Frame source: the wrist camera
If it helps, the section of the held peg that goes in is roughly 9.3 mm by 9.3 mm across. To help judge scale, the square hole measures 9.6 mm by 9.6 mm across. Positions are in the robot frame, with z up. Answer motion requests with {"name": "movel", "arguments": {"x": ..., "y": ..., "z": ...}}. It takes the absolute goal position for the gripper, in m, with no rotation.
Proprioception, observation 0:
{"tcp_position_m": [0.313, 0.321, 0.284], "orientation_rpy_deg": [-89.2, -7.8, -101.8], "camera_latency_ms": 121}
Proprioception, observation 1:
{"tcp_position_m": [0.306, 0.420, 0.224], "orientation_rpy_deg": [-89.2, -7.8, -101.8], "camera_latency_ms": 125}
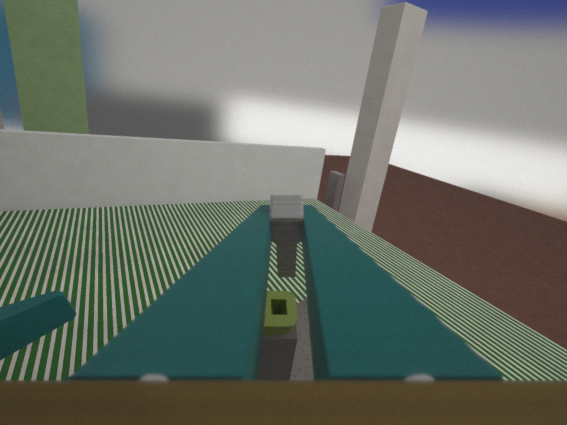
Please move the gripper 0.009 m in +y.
{"name": "movel", "arguments": {"x": 0.306, "y": 0.429, "z": 0.224}}
